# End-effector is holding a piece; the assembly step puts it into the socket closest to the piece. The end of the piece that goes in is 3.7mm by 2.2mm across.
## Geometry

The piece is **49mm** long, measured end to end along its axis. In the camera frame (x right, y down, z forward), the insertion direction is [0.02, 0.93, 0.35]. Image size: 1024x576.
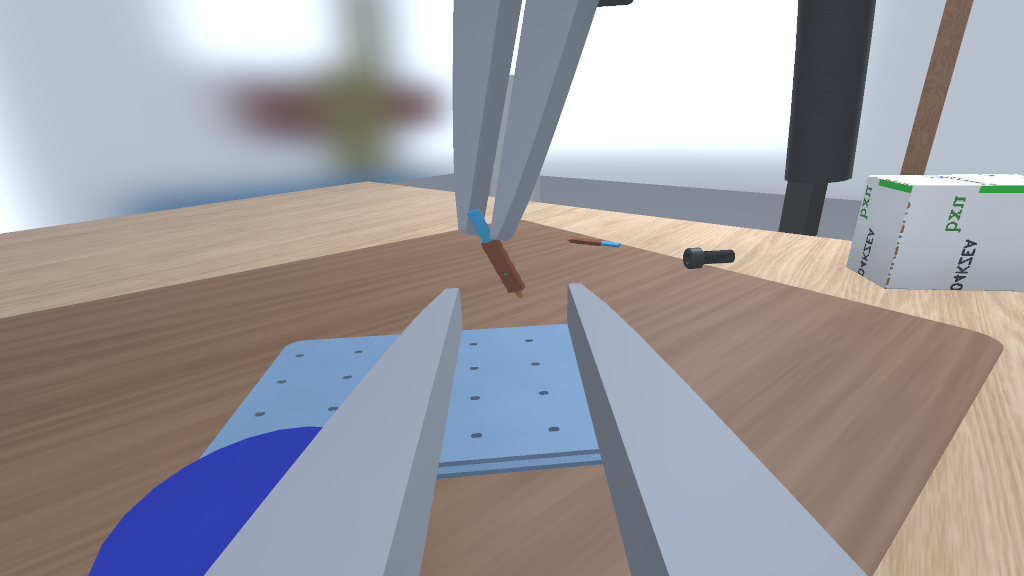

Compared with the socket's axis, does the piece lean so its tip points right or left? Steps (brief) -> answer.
Tip at (521, 297)
30 mm back along its center line: (492, 245)
If it were straight, that would be at (520, 236)
The difference has a component of 27.9 px left
At about 2.18 px/mm, that's 27.9 / 2.18 = 12.8 mm
Its back end leans asin(12.8 / 30) = 25° that way, so its tip points right
So: Right

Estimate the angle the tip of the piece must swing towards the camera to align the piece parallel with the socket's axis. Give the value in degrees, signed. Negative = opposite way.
7

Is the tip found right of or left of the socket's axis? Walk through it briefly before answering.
Tip at (521, 297), socket at (528, 340)
Gap along the axis ≈ 21.5 mm
Pushed straight in, it lands at (522, 337)
Its miss has a component of 6.8 px left
Scale that way ≈ 2.02 px/mm
Offset = 6.8 / 2.02 = 3.4 mm
So: Left

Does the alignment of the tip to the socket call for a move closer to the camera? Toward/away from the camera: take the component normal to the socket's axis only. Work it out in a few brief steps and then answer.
Tip at (521, 297), socket at (528, 340)
Gap along the axis ≈ 21.5 mm
Pushed straight in, it lands at (522, 337)
Its miss has a component of 3.6 px farther from the camera
Scale that way ≈ 0.92 px/mm
Offset = 3.6 / 0.92 = 3.9 mm
So: Yes

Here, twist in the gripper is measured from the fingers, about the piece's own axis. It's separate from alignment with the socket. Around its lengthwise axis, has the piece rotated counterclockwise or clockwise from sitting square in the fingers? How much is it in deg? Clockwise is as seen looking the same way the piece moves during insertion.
Hard to tell from this view: somewhere between 46° clockwise and 15° counterclockwise. I'd look again from closer, or from another side.
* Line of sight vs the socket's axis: 63°
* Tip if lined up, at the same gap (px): (528, 300)
